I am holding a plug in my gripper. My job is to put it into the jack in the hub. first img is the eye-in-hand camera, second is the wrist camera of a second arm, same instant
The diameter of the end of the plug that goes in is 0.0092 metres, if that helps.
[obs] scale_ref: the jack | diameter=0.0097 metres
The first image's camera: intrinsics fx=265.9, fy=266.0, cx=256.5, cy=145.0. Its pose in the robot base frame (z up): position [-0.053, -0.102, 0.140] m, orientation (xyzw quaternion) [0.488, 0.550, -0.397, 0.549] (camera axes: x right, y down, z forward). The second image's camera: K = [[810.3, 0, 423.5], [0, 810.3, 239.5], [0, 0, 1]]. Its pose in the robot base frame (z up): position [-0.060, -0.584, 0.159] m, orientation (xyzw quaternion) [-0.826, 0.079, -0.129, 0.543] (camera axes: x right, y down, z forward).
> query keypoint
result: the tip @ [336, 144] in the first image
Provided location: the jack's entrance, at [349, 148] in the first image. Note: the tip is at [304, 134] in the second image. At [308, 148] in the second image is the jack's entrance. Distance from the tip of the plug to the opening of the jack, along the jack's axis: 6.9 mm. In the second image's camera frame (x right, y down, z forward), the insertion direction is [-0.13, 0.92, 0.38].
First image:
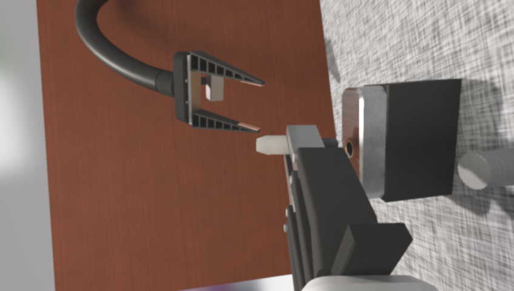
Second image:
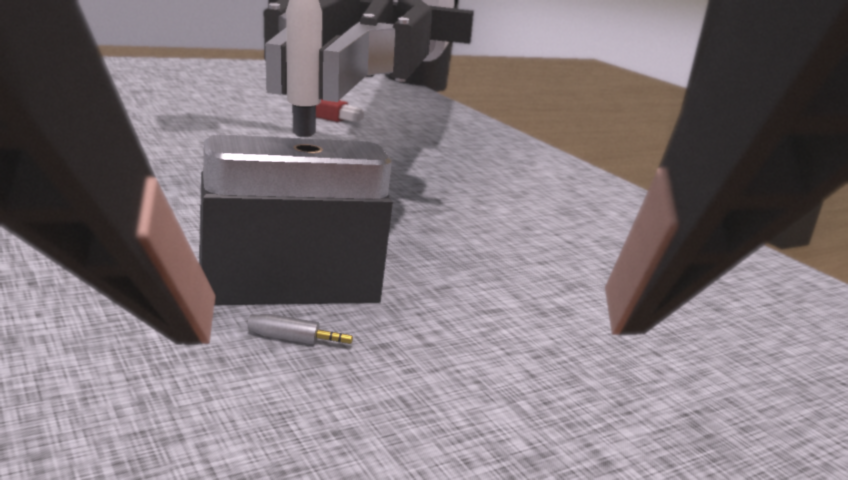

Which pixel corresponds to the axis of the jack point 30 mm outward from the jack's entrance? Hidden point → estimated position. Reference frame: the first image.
[305, 153]
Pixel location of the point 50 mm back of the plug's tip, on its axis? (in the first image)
[264, 144]
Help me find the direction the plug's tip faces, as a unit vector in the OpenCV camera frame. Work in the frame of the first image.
[1.00, 0.00, 0.03]
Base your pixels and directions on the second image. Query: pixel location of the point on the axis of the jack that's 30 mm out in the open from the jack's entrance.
[313, 74]
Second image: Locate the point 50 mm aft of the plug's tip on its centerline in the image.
[304, 5]
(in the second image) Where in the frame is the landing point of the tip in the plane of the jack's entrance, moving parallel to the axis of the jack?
[302, 151]
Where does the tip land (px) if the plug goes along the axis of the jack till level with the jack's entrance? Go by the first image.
[346, 143]
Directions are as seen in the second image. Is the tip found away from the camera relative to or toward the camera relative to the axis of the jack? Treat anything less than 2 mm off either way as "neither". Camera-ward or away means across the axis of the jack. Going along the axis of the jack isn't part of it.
toward
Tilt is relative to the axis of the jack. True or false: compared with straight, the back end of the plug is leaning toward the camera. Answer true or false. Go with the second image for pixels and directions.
true
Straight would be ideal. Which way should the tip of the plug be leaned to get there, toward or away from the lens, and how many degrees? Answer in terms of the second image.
Toward the lens, 5°
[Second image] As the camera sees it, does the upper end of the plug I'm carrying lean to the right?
No
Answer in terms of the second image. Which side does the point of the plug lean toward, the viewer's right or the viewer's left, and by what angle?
The viewer's right, 4°
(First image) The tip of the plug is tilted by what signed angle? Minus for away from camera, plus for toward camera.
+3°
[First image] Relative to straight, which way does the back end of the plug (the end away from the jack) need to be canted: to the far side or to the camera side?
Camera side
